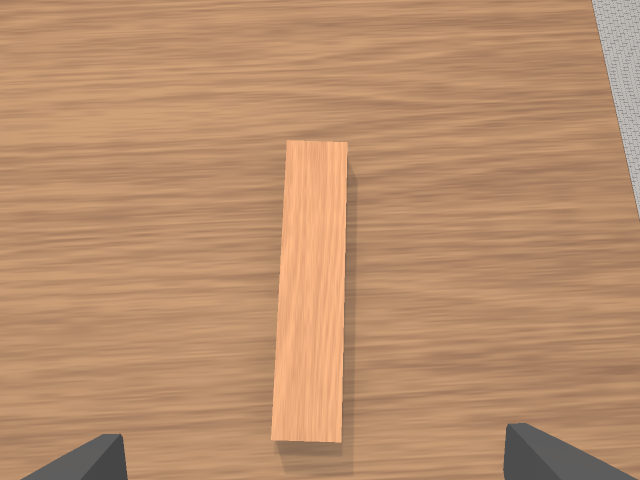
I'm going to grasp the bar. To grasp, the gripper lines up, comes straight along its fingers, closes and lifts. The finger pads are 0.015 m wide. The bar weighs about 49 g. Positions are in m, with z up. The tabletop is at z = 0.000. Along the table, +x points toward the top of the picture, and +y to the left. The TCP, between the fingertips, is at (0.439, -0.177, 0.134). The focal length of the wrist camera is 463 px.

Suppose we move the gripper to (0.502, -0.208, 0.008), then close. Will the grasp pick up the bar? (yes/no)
no
